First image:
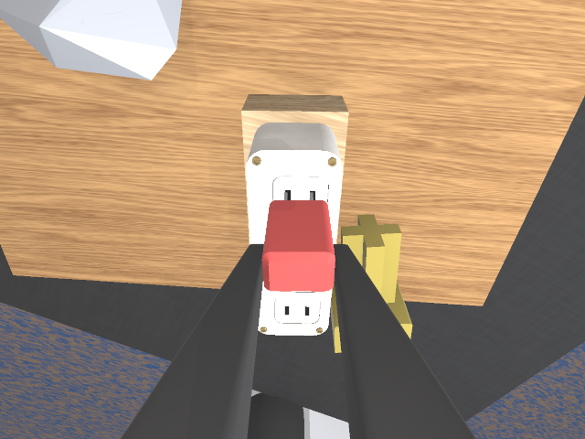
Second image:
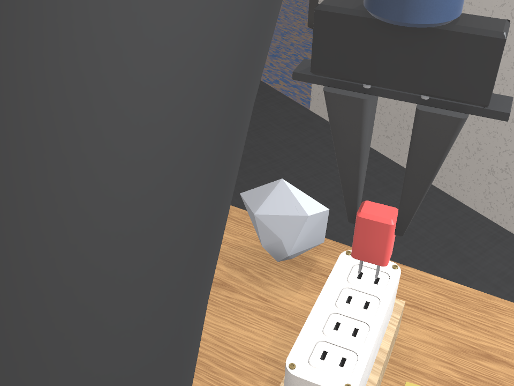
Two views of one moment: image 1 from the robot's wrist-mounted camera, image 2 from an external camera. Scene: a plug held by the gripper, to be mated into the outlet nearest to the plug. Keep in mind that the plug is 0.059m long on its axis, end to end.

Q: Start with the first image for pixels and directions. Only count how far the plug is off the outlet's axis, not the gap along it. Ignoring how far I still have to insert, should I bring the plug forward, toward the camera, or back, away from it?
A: I should bring it back.
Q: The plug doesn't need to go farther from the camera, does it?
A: Yes, it does.
